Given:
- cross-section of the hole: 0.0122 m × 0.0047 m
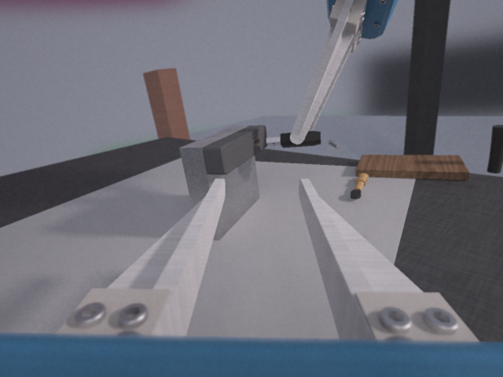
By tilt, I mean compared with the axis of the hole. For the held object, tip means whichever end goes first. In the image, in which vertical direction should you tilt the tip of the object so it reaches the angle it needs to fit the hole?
Up

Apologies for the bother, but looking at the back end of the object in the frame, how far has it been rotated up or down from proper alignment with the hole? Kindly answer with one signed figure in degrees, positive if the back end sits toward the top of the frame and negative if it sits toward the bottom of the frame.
+3°

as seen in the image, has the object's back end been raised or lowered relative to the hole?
it's been raised.

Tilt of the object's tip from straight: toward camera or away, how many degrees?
Toward, 12°

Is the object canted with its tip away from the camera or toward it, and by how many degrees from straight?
Tip toward the camera, 12°

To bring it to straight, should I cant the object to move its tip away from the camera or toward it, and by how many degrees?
Tip away from the camera, 12°
